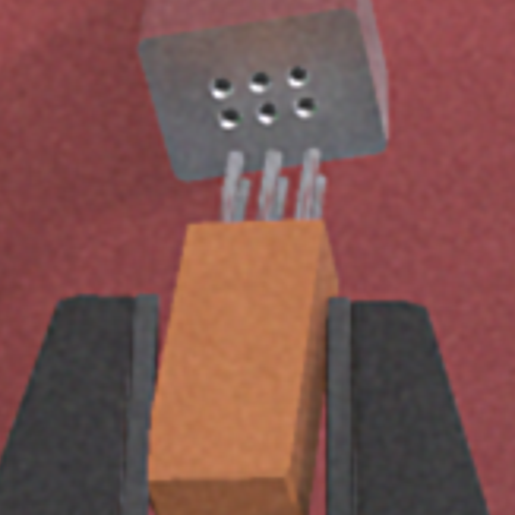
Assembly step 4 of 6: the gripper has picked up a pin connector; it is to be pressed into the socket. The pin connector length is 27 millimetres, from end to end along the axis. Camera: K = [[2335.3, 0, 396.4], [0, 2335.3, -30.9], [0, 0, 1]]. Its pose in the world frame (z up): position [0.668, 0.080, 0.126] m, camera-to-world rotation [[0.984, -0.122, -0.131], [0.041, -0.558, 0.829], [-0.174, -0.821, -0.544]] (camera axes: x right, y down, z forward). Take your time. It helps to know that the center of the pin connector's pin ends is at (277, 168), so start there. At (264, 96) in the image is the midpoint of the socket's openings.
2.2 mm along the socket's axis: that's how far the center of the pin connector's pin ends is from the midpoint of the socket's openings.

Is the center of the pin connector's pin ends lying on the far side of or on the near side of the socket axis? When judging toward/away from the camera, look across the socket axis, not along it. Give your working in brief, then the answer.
Leading end at (277, 168), socket at (264, 96)
Gap along the axis ≈ 2.2 mm
Pushed straight in, it lands at (278, 147)
Its miss has a component of 50.2 px to the far side
Scale that way ≈ 12.09 px/mm
Offset = 50.2 / 12.09 = 4.2 mm
Answer: Far side
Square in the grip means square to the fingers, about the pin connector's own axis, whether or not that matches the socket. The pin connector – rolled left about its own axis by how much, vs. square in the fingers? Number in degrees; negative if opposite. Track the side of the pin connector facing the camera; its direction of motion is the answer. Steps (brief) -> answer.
Across its leading end, its midline runs from (234, 170) to (320, 166)
Square in the fingers, that would run from (234, 164) to (321, 172)
So it's rolled about 11° left
Answer: 11
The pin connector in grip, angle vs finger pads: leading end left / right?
Right
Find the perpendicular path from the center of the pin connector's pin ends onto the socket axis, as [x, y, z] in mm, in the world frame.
[-0.1, 0.0, 4.3]
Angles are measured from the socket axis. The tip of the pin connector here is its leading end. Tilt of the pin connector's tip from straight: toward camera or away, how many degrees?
Toward, 9°
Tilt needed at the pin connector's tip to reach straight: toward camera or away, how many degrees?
Away, 9°
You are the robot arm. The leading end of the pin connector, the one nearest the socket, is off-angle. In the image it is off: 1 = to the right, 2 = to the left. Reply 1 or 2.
1
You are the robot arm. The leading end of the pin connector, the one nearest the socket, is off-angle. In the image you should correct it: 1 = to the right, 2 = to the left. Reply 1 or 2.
2
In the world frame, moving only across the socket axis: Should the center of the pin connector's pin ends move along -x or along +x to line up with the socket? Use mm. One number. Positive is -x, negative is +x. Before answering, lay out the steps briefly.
Move right ≈ -1.2 mm, along [0.97, 0.05, -0.25]
Move to the far side ≈ -4.2 mm, along [-0.25, -0.01, -0.97]
x: -1.2 × 0.97 + -4.2 × -0.25 = -0.1 mm
Answer: 0.1
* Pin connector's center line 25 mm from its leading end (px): (227, 482)
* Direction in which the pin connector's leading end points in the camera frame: [0.08, -0.66, 0.75]
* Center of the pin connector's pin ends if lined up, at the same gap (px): (262, 117)
